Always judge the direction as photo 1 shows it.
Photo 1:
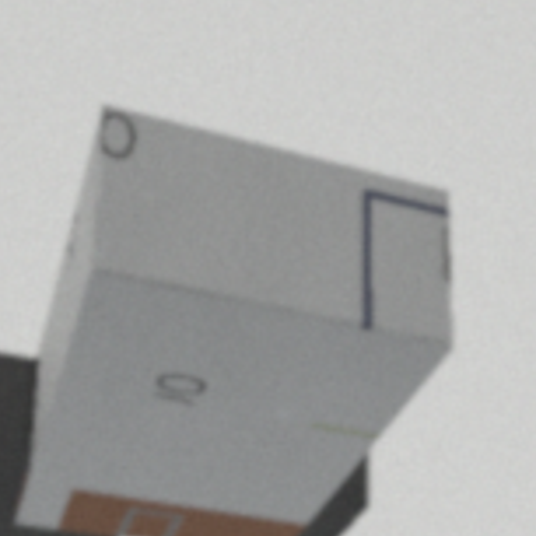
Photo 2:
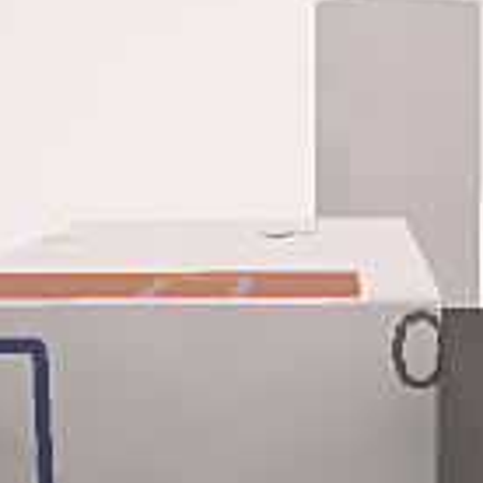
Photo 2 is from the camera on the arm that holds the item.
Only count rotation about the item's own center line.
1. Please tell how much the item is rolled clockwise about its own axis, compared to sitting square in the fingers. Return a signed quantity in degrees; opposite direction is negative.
0
